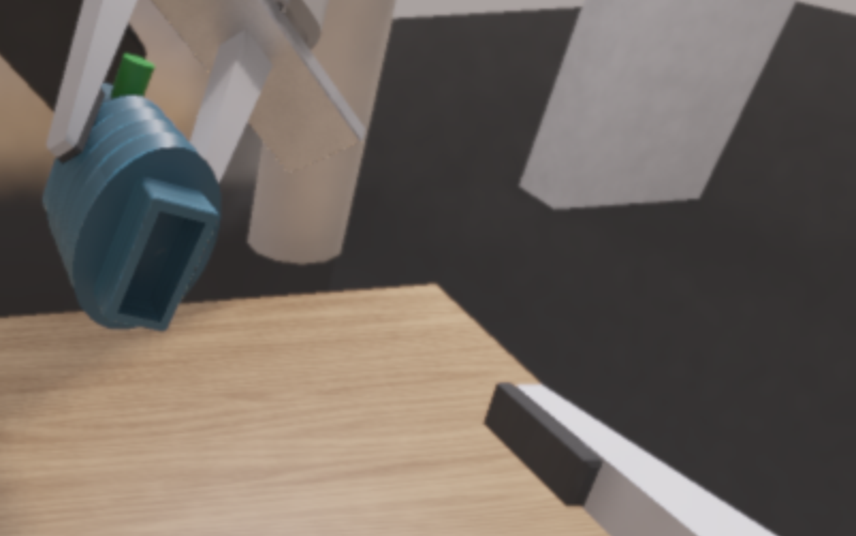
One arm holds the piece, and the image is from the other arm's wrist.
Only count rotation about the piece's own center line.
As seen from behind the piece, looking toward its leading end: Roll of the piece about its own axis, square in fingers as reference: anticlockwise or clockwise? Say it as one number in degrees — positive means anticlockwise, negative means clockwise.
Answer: -29
